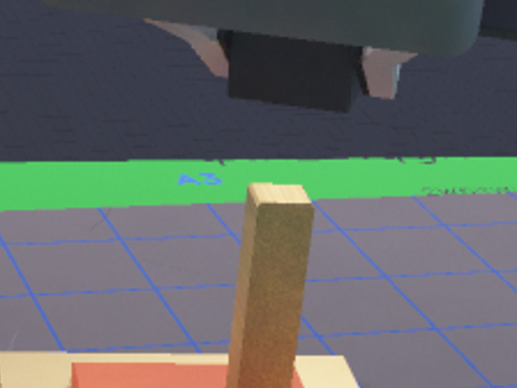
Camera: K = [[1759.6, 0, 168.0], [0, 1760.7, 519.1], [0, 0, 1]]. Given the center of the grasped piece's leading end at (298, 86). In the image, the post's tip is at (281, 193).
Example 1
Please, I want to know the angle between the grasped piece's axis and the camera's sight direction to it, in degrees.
71 degrees
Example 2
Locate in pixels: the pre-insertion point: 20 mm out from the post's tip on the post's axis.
(290, 116)
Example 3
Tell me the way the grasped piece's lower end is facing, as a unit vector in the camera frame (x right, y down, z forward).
[-0.05, 0.84, 0.54]
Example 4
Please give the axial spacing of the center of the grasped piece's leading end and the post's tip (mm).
29.4 mm
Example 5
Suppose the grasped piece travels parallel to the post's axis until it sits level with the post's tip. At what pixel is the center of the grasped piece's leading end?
(284, 201)
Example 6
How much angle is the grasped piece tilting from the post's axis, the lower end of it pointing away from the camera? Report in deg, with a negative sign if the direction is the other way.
2
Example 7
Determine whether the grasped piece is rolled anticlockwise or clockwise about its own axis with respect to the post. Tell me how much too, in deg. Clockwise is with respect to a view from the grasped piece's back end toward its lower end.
clockwise, 23 degrees
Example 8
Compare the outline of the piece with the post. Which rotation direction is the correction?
Counterclockwise
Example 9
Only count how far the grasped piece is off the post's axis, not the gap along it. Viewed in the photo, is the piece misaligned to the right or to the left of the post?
Right
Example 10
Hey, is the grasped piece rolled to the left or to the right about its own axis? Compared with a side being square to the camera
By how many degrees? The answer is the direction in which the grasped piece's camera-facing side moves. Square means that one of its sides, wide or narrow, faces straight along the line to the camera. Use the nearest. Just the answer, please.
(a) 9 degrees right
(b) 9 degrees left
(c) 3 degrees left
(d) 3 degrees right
b
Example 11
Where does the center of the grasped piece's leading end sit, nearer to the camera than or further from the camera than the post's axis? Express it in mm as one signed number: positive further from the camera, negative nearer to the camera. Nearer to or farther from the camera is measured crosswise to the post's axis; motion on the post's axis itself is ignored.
-5.6
